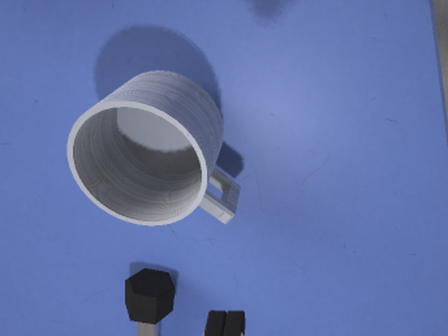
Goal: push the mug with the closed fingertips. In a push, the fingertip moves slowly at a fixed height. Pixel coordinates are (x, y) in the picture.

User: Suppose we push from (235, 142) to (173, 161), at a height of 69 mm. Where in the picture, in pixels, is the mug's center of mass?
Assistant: (165, 147)

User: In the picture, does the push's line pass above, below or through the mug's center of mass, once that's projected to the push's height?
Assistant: Through it

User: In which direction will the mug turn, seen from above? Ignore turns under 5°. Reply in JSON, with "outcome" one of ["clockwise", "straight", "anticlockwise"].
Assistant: {"outcome": "straight"}
